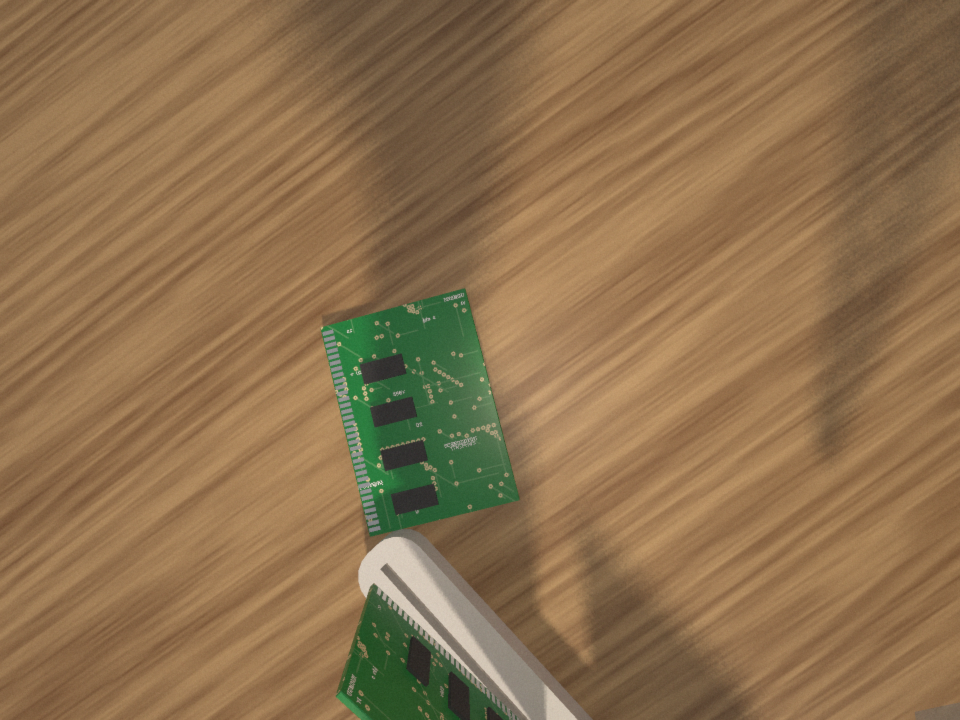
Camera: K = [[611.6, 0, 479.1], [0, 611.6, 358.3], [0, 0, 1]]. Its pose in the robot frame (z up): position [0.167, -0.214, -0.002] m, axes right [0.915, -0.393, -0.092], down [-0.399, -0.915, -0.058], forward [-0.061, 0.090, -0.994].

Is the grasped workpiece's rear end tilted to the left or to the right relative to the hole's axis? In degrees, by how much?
Right, 9°
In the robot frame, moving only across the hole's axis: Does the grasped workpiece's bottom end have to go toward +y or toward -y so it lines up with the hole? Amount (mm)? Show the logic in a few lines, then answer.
Move to the right ≈ 0.1 mm, along [0.78, -0.63, 0.00]
Move away from the viewer ≈ 0.0 mm, along [-0.63, -0.78, 0.00]
y: 0.1 × -0.63 + 0.0 × -0.78 = -0.1 mm
Answer: -y, 0.1 mm
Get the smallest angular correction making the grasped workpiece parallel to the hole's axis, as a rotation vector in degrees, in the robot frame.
[-10, -4, 0]
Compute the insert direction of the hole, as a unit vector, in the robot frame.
[0.00, 0.00, -1.00]
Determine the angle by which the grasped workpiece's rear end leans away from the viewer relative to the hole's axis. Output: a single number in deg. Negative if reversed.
5
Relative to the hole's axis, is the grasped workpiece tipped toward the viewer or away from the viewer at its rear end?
Away
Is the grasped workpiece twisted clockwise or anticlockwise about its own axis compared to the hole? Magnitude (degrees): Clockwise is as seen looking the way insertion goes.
Anticlockwise, 1°
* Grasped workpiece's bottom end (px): (460, 666)
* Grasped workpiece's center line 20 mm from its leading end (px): (460, 713)
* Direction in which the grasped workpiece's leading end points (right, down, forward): [-0.04, -0.07, 1.00]
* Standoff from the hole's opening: 7.7 mm
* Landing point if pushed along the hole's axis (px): (463, 655)
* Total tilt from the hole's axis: 11°
